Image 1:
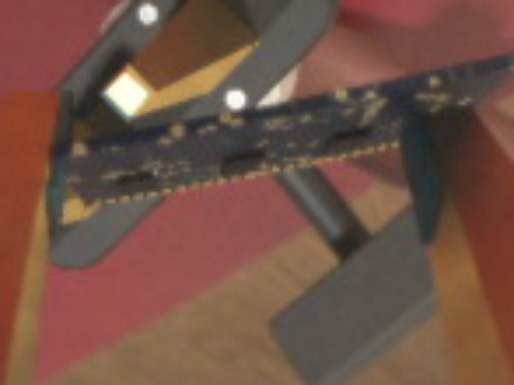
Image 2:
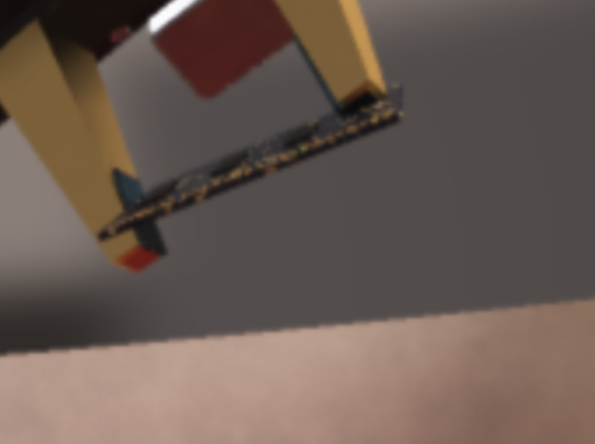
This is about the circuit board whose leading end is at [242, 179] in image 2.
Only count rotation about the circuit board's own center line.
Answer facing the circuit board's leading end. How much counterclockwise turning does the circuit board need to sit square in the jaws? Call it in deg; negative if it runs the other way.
13
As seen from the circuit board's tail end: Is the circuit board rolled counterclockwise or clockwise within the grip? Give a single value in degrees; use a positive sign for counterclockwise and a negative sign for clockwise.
13
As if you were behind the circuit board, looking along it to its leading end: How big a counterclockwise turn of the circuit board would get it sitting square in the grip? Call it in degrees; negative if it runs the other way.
-13
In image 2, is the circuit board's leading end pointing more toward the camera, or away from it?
Toward
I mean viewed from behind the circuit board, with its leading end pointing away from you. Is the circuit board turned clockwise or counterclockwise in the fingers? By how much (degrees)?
13 deg counterclockwise
